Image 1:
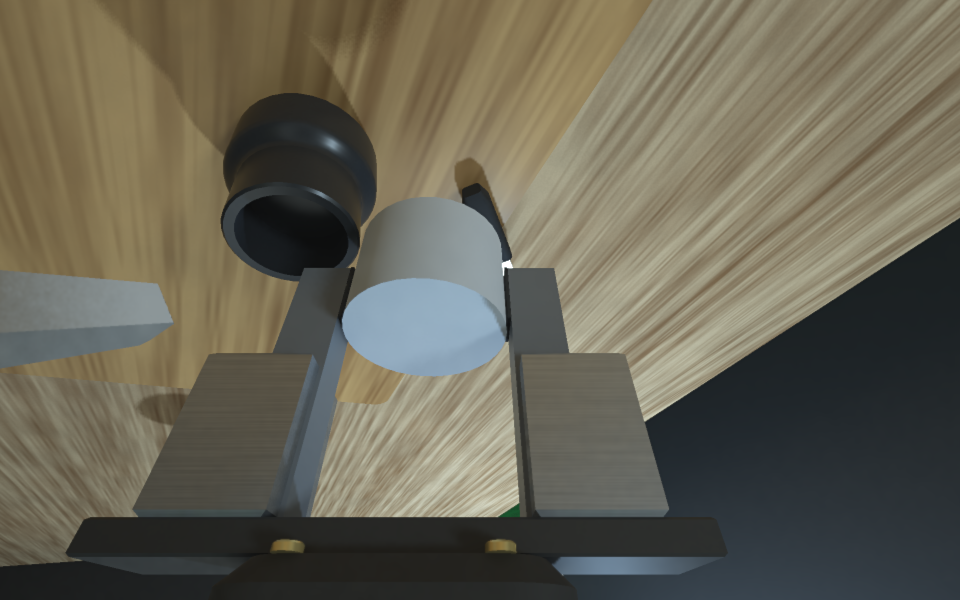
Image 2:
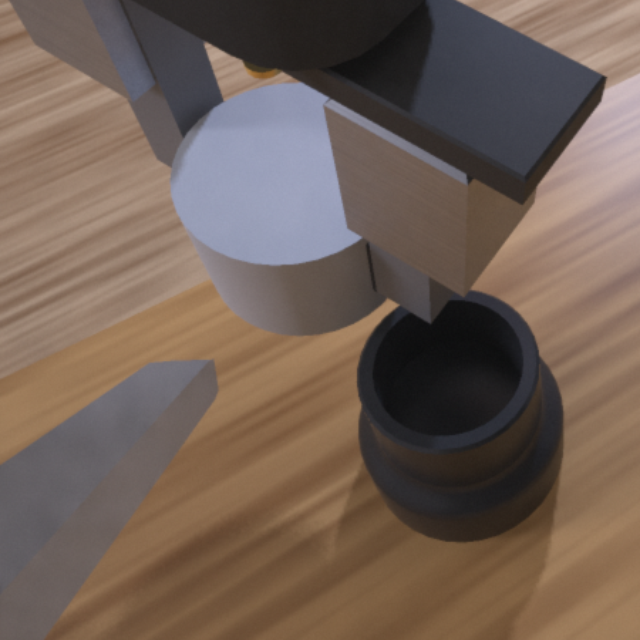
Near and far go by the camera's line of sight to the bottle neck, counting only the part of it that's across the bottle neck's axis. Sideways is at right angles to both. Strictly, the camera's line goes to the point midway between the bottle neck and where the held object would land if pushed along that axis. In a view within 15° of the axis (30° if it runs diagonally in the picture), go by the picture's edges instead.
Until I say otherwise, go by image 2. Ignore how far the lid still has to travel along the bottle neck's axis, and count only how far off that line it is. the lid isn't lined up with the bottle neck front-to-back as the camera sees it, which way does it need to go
forward, toward the camera

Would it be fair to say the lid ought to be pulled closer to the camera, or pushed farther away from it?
pulled

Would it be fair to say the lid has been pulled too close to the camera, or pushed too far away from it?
pushed

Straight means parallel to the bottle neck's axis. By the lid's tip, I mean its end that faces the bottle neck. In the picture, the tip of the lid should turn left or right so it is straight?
right

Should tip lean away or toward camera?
toward

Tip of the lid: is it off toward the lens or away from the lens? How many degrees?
Away from the lens, 7.1°

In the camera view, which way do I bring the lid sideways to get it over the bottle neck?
To the right

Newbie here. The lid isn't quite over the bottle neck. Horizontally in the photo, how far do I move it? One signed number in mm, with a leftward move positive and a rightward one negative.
-18.9 mm
